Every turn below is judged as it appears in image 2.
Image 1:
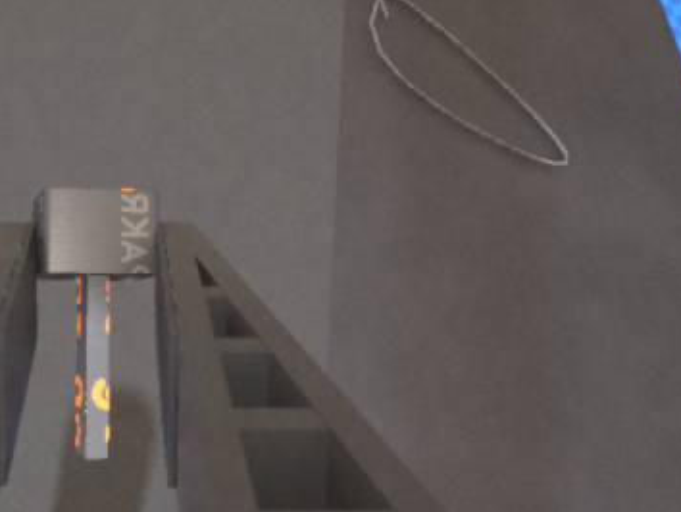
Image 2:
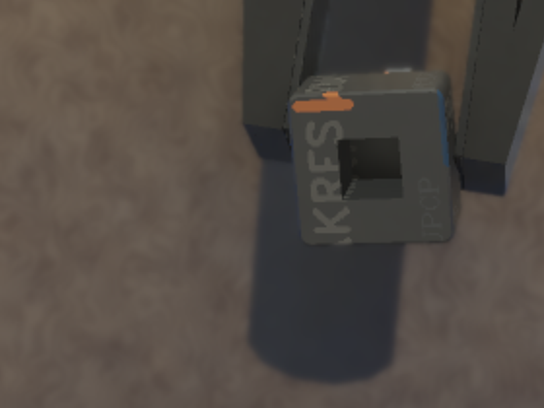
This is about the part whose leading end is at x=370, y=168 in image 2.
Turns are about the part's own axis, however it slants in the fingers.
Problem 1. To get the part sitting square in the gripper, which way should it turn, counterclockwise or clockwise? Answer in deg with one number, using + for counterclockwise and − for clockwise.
-11
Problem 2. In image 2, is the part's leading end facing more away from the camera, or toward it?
Toward
